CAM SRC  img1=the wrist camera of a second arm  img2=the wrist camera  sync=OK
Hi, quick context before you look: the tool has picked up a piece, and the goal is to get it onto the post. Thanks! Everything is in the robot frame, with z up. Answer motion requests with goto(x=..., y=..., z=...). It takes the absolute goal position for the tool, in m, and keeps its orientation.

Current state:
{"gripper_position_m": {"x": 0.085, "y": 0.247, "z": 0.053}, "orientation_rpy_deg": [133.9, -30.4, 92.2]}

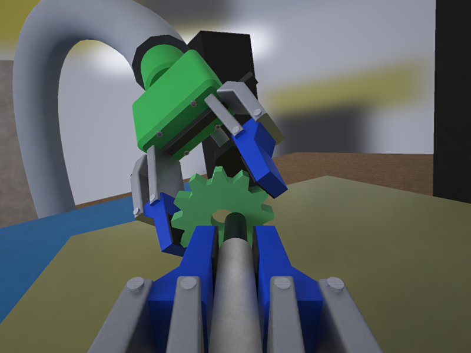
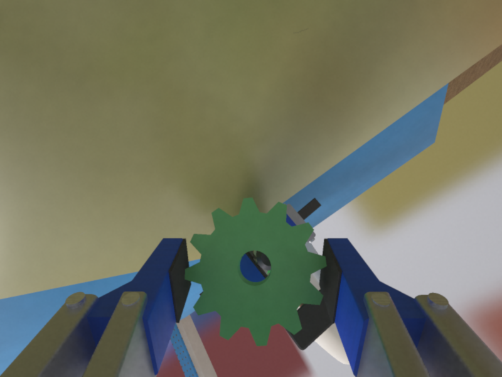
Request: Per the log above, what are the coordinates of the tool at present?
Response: {"x": 0.085, "y": 0.247, "z": 0.053}
